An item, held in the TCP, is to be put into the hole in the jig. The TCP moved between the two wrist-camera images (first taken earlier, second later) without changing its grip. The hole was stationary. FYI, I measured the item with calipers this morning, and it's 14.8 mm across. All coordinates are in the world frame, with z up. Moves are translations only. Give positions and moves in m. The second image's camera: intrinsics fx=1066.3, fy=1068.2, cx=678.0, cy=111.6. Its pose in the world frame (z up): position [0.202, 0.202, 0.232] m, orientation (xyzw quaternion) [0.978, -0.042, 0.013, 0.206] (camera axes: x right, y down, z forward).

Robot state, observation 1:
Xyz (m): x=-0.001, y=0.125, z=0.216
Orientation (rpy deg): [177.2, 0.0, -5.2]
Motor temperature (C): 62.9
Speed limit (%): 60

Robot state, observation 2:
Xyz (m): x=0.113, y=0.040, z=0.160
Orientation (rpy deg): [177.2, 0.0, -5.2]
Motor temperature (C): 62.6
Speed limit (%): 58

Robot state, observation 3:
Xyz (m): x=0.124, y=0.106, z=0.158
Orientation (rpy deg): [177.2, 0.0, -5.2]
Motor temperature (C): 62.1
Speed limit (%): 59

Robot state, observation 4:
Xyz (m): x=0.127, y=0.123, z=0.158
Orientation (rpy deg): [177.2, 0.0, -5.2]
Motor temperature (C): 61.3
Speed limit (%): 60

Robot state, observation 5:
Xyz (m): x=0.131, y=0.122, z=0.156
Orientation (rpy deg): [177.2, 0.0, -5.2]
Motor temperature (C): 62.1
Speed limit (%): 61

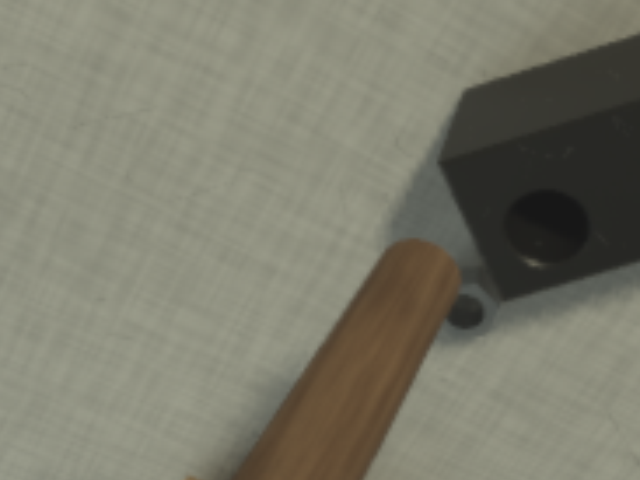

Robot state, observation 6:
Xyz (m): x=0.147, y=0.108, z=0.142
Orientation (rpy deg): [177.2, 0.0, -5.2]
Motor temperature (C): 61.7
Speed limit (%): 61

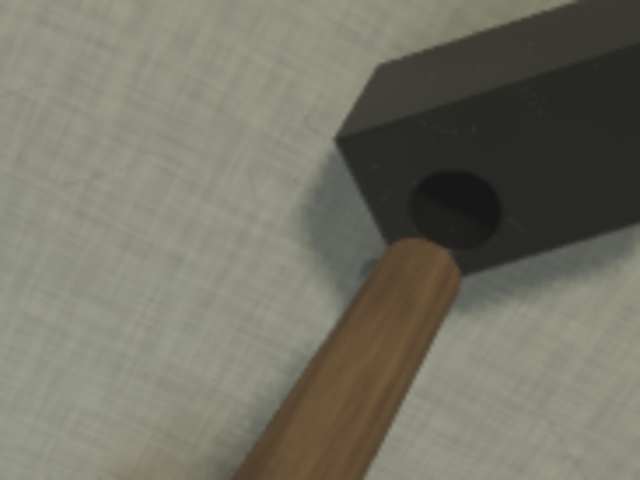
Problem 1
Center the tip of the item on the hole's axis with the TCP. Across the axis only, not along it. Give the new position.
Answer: x=0.148, y=0.104, z=0.142

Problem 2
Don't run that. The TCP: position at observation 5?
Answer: x=0.131, y=0.122, z=0.156

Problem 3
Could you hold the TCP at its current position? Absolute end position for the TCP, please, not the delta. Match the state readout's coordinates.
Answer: x=0.147, y=0.108, z=0.142
